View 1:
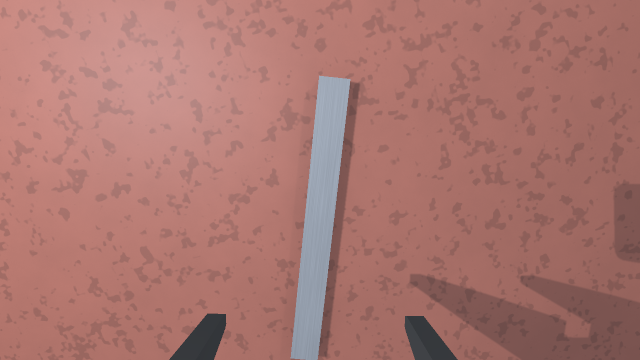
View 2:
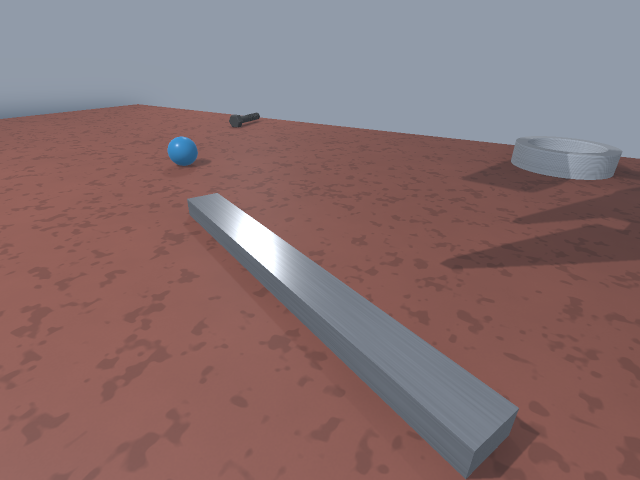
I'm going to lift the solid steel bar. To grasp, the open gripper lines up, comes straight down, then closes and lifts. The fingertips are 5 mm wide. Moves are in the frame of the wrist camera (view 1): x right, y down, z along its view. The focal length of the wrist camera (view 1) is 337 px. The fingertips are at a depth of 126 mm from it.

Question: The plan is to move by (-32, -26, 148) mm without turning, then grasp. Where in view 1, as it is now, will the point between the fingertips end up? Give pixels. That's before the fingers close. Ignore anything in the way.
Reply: (279, 212)

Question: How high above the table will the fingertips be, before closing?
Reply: 5 mm

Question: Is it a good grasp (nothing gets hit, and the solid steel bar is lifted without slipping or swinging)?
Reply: No

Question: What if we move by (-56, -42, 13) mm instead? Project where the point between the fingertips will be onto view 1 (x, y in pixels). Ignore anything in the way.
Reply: (181, 205)

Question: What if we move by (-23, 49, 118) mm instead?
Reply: (285, 319)

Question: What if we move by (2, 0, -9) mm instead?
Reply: (322, 330)

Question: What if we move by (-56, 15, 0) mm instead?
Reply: (165, 358)

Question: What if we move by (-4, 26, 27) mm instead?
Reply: (308, 351)

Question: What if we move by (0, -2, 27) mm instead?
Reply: (316, 291)
